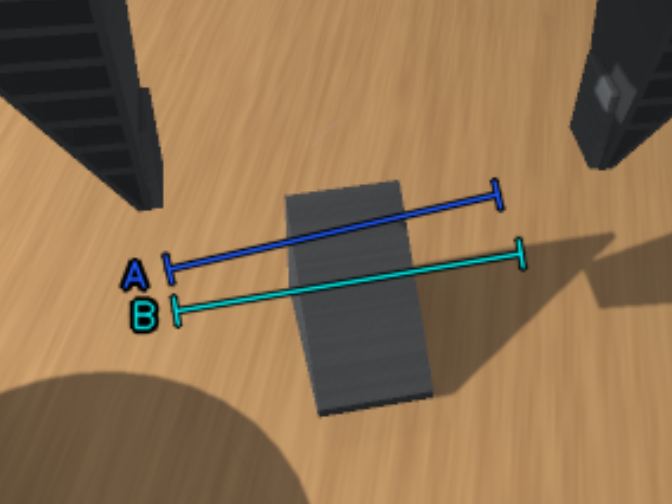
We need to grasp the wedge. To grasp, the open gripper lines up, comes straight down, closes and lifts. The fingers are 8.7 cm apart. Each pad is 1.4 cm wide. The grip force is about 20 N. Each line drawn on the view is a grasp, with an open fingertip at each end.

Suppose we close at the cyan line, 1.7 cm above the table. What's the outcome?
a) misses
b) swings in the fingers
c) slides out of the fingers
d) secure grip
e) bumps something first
d
